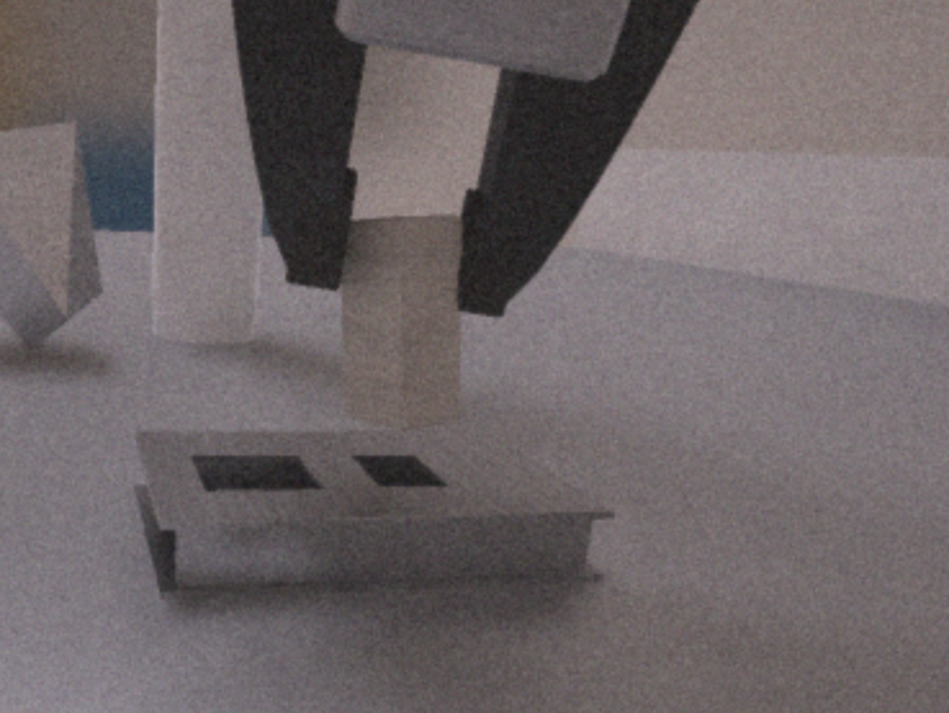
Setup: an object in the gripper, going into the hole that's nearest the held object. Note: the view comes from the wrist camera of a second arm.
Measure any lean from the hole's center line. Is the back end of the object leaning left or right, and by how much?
Left, 6.2°
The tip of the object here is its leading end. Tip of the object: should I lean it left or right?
Left.
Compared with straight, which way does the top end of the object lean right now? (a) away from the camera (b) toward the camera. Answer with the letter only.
a
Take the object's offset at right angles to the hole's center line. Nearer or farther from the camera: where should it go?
farther
